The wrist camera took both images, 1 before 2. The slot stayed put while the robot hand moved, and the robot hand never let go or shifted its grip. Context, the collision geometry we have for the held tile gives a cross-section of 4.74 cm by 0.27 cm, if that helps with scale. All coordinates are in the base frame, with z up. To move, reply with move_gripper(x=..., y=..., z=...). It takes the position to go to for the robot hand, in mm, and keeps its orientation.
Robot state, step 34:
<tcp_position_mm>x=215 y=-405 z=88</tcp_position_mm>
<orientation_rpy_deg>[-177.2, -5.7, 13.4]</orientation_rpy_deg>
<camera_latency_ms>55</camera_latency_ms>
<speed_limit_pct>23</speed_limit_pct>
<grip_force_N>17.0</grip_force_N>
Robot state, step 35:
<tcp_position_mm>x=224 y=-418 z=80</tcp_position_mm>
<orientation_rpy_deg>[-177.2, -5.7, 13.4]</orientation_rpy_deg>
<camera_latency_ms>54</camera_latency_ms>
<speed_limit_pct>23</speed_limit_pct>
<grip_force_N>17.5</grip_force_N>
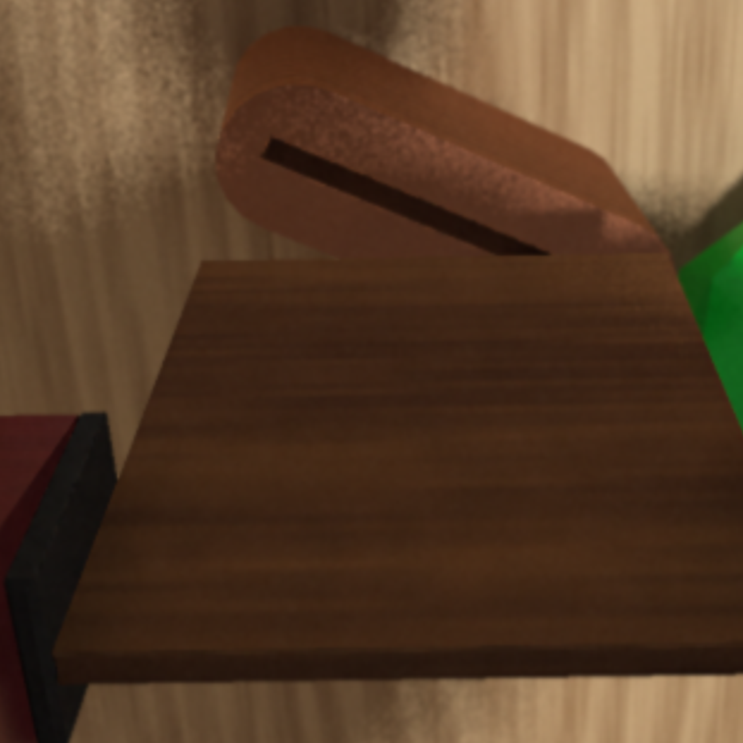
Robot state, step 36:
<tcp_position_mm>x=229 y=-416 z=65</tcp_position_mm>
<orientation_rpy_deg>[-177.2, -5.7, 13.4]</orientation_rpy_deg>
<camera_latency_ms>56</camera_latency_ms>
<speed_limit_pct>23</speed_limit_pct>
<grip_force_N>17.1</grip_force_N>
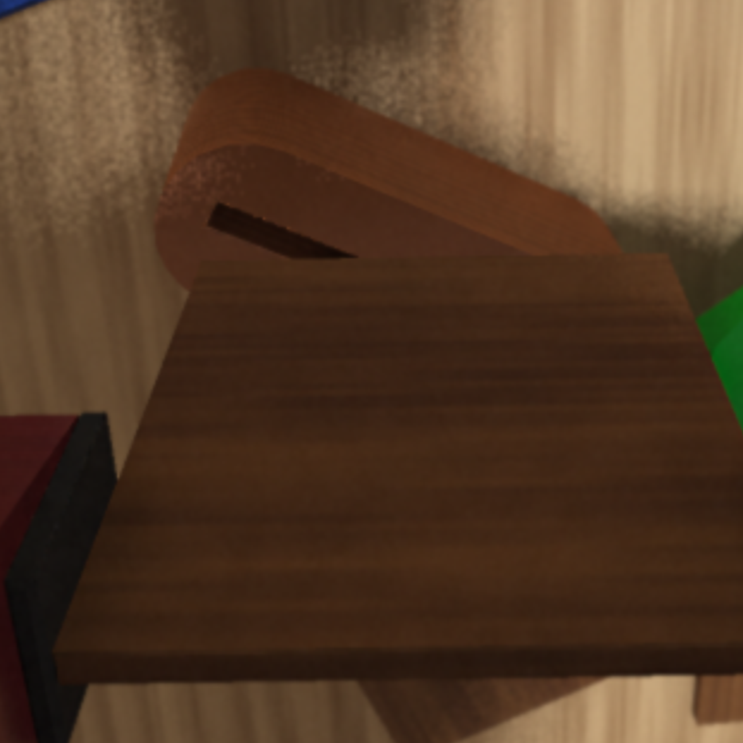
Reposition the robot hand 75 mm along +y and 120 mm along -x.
move_gripper(x=109, y=-341, z=65)
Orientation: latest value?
[-177.2, -5.7, 13.4]
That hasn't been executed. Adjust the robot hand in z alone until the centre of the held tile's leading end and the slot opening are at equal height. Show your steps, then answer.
Now at x=229 y=-416 z=65
Move by x=0 y=0 z=-8
x: 229 + 0 = 229
y: -416 + 0 = -416
z: 65 - 8 = 57
So: move_gripper(x=229, y=-416, z=57)
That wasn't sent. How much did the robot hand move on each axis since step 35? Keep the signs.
x=5 y=2 z=-15
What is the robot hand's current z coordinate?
65 mm
